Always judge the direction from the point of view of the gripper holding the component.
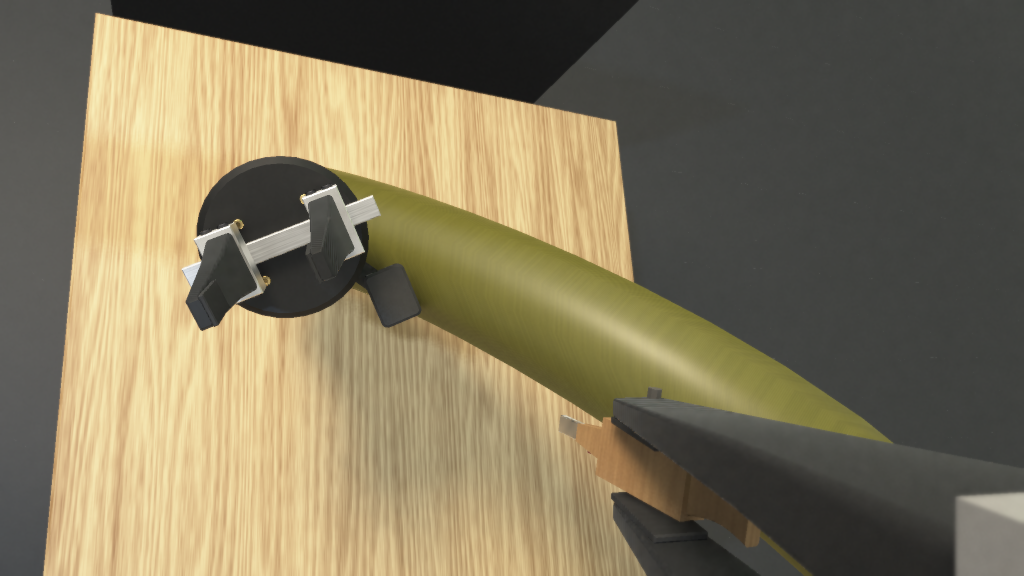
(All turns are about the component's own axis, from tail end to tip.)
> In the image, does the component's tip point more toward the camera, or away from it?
Away
